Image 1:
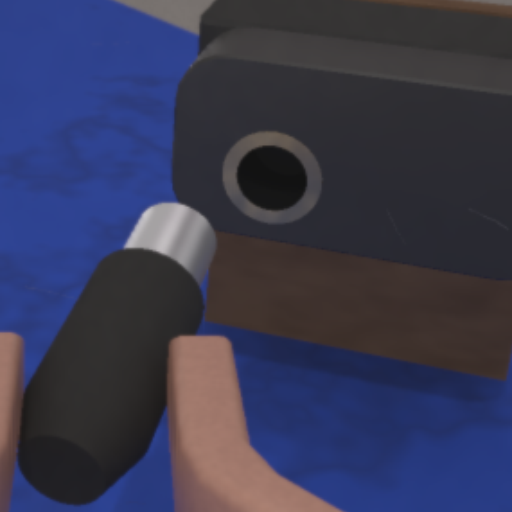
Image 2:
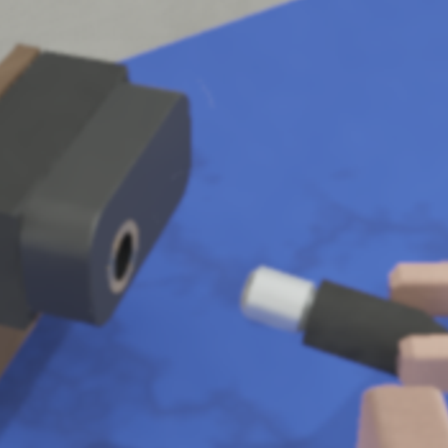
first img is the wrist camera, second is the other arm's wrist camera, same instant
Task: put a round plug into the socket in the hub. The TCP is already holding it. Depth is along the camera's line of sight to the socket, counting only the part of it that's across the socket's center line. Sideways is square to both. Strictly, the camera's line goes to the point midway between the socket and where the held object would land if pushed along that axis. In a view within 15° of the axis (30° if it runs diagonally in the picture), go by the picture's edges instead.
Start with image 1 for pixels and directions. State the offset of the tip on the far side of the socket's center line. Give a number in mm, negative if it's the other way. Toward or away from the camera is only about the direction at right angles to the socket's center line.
-2
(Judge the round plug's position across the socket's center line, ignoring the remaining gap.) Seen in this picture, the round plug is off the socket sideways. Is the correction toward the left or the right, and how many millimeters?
Toward the right, 8 mm
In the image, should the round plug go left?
No
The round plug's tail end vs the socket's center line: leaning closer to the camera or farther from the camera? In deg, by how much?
Farther, 7.2°
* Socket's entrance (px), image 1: (271, 178)
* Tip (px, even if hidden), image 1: (180, 230)
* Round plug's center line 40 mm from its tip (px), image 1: (66, 458)
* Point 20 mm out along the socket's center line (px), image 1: (245, 236)
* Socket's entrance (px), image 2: (123, 256)
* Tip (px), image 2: (246, 289)
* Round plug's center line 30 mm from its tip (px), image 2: (390, 337)
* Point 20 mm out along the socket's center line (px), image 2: (211, 275)
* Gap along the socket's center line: 30 mm
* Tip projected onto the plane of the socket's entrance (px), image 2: (109, 259)
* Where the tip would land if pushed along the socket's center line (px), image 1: (230, 144)
